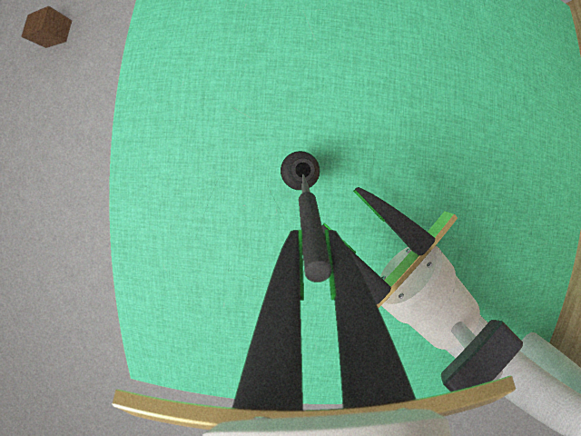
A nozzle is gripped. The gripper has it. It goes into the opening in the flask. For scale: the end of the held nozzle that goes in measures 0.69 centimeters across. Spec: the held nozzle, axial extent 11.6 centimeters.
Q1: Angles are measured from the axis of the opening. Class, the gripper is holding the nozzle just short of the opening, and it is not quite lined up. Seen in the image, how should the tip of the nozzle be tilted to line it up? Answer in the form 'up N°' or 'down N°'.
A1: down 18°

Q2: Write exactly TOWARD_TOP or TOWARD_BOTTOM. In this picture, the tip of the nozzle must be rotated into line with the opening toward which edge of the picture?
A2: TOWARD_BOTTOM

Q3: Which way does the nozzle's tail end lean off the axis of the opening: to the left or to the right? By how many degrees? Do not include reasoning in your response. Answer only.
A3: 0°

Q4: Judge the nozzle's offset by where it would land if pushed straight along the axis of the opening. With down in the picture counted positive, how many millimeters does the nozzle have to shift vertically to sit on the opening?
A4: -4 mm

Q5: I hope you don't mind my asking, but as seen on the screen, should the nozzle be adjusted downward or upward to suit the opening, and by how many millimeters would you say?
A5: Upward, 4 mm

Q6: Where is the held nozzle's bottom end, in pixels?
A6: (303, 175)

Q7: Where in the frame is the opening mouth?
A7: (303, 169)

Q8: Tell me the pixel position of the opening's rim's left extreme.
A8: (295, 169)

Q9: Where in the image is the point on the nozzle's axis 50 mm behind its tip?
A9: (307, 202)

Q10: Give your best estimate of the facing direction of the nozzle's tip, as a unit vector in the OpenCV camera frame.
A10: [-0.01, -0.45, 0.89]

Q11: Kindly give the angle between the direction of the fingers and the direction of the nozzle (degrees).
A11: 15°

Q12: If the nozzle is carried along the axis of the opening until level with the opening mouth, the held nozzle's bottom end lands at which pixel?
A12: (303, 175)

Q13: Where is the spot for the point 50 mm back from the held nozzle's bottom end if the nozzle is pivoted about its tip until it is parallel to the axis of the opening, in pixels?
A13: (307, 175)

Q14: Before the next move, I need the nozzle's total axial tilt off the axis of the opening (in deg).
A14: 18°
